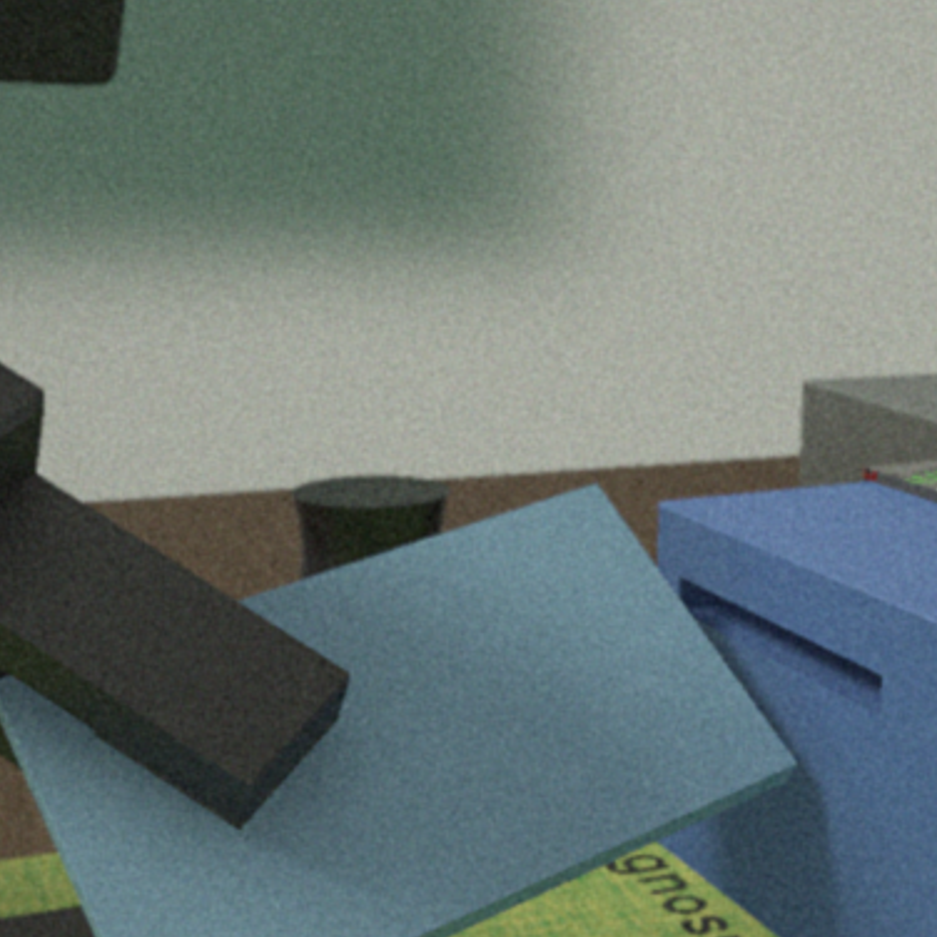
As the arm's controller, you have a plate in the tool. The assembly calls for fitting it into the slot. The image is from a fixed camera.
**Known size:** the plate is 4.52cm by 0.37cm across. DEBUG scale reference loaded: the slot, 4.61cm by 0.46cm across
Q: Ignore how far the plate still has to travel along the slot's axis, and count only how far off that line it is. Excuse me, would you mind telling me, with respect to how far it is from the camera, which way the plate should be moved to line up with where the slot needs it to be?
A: Nearer the camera
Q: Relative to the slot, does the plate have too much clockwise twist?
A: Yes.
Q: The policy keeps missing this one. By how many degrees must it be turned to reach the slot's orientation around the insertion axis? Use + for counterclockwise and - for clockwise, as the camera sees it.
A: 37°
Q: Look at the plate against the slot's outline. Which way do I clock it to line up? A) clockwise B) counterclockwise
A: B
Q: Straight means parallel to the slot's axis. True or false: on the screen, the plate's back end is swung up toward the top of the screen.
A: False
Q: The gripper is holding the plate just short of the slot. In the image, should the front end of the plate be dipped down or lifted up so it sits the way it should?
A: down
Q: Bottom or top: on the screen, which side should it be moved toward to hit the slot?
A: bottom
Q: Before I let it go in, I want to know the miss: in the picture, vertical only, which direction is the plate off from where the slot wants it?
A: Up
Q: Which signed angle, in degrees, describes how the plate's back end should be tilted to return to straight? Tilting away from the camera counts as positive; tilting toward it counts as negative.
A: +2°
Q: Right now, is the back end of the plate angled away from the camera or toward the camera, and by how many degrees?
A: Toward the camera, 2 degrees
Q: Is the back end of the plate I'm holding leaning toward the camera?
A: Yes.
